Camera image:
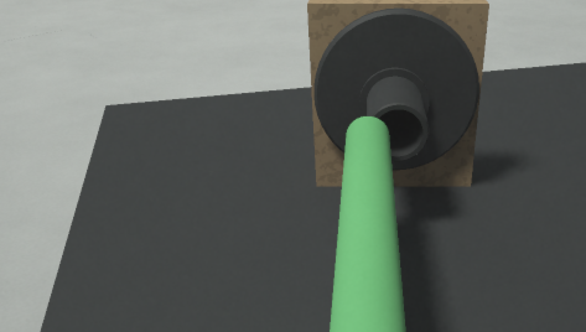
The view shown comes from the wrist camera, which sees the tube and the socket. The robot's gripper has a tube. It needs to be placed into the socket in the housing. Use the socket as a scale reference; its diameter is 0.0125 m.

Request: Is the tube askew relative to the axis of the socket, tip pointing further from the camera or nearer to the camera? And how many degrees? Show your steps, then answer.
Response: Tip at [367, 136]
50 mm back along its center line: [367, 250]
If it were straight, that would be at [367, 250]
The difference has a component of 0.0 px nearer to the camera
At about 4.91 px/mm, that's 0.0 / 4.91 = 0.0 mm
Its back end leans asin(0.0 / 50) = 0° that way
So: 0°

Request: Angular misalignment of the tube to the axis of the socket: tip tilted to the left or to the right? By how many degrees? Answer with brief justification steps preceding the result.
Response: Tip at [367, 136]
50 mm back along its center line: [367, 250]
If it were straight, that would be at [367, 250]
The difference has a component of 0.0 px to the right
At about 5.89 px/mm, that's 0.0 / 5.89 = 0.0 mm
Its back end leans asin(0.0 / 50) = 0° that way
So: 0°

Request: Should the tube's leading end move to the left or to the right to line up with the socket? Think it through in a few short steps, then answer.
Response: Tip at [367, 136], socket at [397, 133]
Gap along the axis ≈ 2.2 mm
Pushed straight in, it lands at [367, 133]
Its miss has a component of 30.0 px to the left
Scale that way ≈ 4.04 px/mm
Offset = 30.0 / 4.04 = 7.4 mm
So: Right

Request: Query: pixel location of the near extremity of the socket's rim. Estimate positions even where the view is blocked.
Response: [396, 109]

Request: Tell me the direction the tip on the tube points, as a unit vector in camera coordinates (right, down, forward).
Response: [0.00, -0.51, 0.86]

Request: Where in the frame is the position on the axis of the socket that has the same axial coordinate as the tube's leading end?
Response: [398, 136]
